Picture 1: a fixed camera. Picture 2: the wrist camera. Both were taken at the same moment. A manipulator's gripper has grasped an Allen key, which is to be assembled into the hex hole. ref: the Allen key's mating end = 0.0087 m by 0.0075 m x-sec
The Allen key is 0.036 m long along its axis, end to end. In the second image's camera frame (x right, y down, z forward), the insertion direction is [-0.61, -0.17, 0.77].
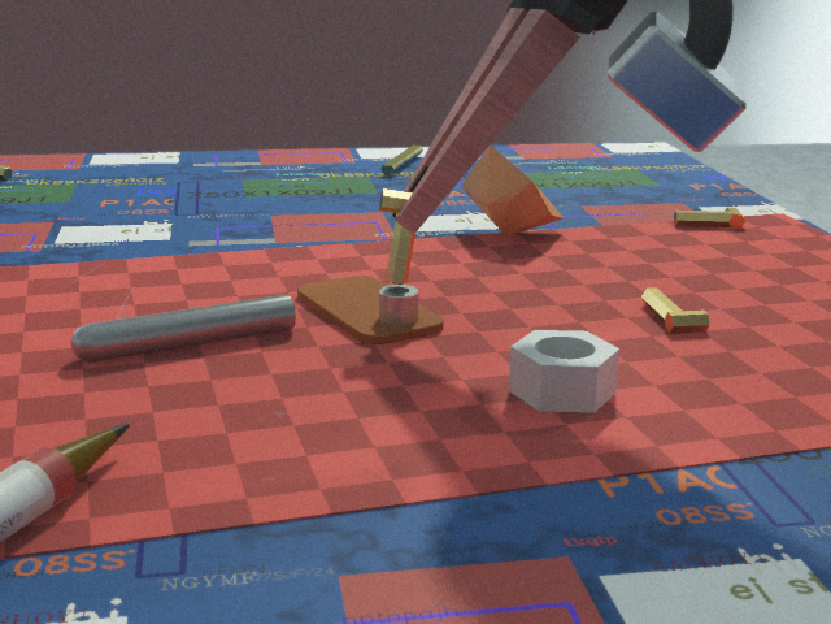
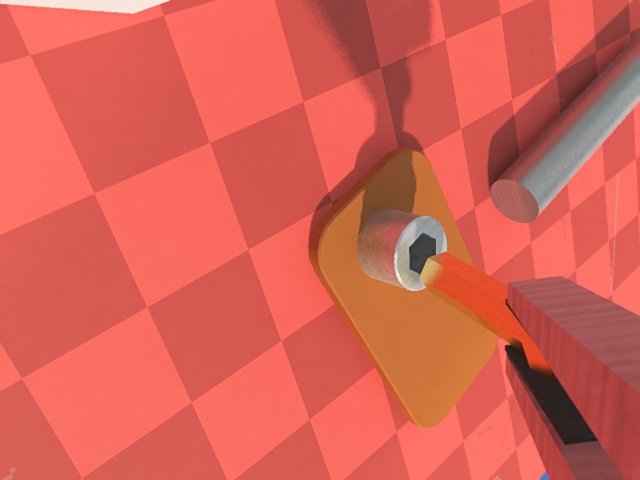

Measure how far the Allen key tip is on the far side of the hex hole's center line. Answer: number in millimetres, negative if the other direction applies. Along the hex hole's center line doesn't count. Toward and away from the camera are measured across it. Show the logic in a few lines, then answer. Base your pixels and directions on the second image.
The second image: tip at (434, 270), hex hole at (422, 254)
The first image: tip at (396, 282), hex hole at (399, 290)
Let g be the gap along the axis, d the offset away from the second image's camera, and s the offset downward in the second image
s ≈ 2.5 mm
In the second image it looks 3.1 mm out along the axis: 0.76 g + 0.65 d - 0.01 s = 3.1
In the first image it looks -1.2 mm across the axis (right is positive): -0.92 d + 0.39 s = -1.2
Solving: g = 2.1 mm, d = 2.4 mm
So: 2.4

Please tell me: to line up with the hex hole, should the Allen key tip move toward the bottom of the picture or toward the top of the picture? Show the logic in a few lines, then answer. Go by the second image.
Tip at (434, 270), hex hole at (422, 254)
Gap along the axis ≈ 2.1 mm
Pushed straight in, it lands at (426, 267)
Its miss has a component of 12.3 px toward the bottom of the picture
Scale that way ≈ 4.89 px/mm
Offset = 12.3 / 4.89 = 2.5 mm
So: up

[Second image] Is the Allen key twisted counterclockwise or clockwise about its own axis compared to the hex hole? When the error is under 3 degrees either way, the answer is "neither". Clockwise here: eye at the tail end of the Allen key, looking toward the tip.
clockwise

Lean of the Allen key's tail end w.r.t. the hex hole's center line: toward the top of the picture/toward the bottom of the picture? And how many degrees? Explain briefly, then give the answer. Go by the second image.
Tip at (434, 270)
20 mm back along its center line: (508, 314)
If it were straight, that would be at (521, 294)
The difference has a component of 22.4 px toward the bottom of the picture
At about 5.69 px/mm, that's 22.4 / 5.69 = 3.9 mm
Its tail end leans asin(3.9 / 20) = 11° that way, so its tip points toward the top of the picture
So: 11 degrees down

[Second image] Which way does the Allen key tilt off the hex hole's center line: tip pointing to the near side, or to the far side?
far side

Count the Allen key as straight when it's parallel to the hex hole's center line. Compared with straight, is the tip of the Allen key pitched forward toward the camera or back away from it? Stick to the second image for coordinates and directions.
The tip is pitched back away from the camera.

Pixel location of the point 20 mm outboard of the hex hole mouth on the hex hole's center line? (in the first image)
(399, 241)

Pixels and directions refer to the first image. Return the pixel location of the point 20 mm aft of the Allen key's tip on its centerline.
(404, 233)

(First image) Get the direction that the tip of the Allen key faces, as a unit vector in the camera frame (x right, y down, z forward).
[-0.16, 0.97, 0.19]

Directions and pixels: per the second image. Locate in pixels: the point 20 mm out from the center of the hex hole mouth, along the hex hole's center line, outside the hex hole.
(507, 275)

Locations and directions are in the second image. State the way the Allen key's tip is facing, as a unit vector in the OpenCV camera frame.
[-0.49, -0.34, 0.80]

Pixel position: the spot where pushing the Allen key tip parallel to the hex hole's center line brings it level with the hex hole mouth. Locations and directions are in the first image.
(396, 287)

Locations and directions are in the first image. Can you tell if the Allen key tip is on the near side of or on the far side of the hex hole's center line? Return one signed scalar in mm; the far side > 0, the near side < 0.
3.2

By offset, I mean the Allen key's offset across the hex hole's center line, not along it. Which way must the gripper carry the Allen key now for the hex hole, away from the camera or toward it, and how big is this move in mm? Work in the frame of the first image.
Toward the camera, 3.2 mm.
